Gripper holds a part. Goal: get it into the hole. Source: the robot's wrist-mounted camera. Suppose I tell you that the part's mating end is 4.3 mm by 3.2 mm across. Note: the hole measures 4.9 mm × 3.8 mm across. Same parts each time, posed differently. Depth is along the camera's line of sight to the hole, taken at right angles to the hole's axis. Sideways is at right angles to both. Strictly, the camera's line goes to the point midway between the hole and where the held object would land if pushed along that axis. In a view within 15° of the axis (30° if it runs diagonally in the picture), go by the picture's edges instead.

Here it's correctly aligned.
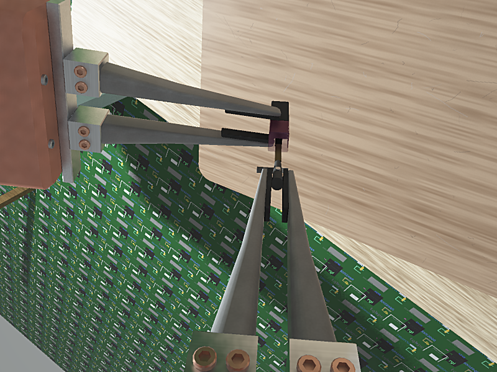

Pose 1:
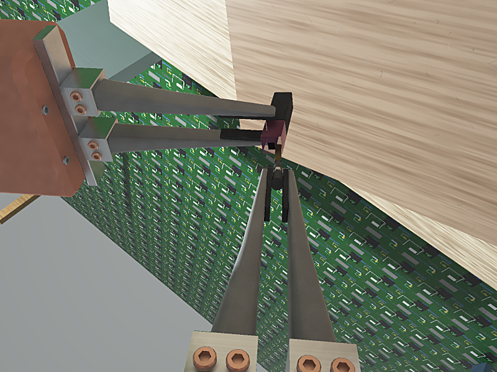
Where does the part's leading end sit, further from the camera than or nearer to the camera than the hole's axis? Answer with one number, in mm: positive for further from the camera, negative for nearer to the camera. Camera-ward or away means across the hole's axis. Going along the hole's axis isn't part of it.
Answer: -1.3

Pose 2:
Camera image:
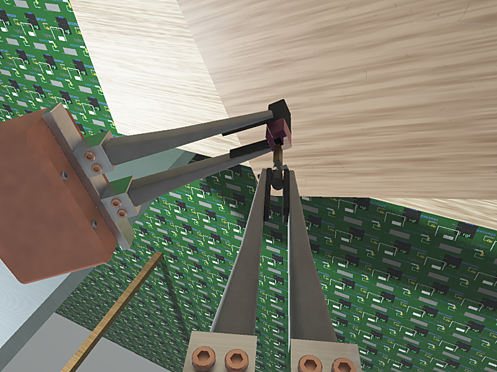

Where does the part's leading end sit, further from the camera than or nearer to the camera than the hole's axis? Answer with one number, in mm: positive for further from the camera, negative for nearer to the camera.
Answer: -0.1

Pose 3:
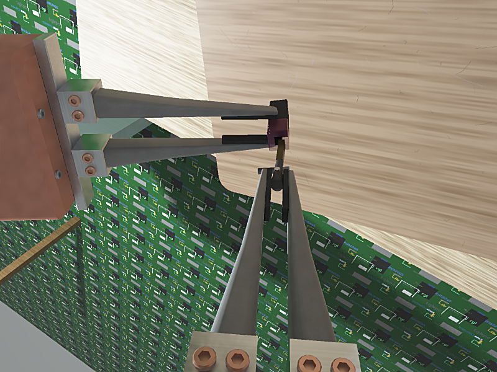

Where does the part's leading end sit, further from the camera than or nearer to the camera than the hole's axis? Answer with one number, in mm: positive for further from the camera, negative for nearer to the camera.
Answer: -0.2

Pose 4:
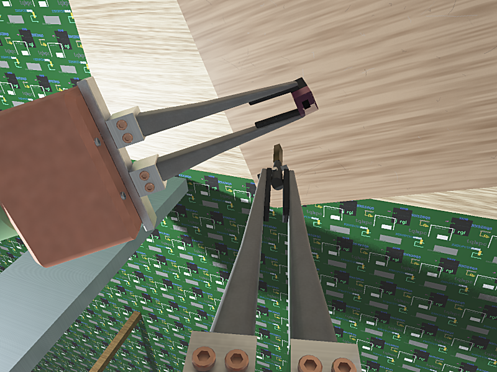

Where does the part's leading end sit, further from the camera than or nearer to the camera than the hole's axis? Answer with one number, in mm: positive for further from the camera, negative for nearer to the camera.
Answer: 9.3

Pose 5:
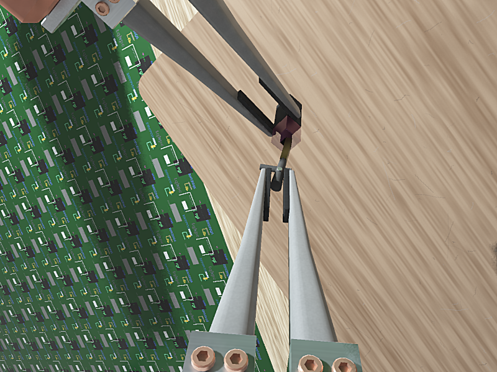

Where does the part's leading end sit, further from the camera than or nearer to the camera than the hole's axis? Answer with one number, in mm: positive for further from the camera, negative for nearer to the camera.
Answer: -1.9

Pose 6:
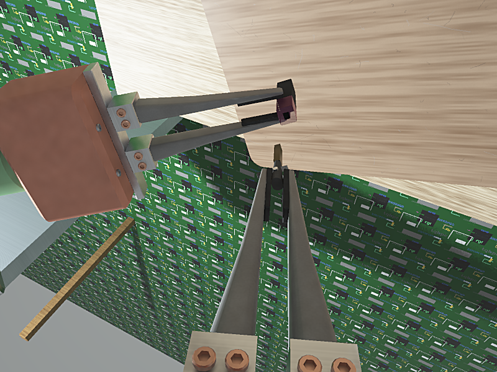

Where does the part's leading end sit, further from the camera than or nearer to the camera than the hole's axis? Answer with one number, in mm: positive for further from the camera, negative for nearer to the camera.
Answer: -7.0

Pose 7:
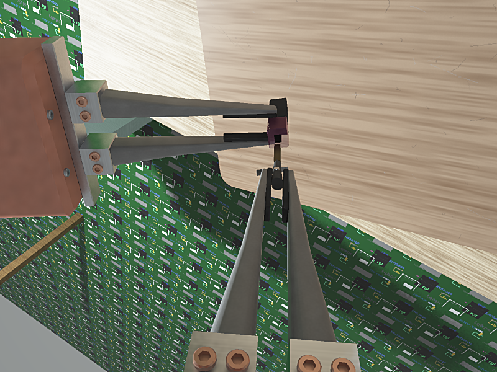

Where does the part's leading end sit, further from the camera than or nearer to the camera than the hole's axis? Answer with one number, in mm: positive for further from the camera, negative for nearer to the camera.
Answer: 0.0
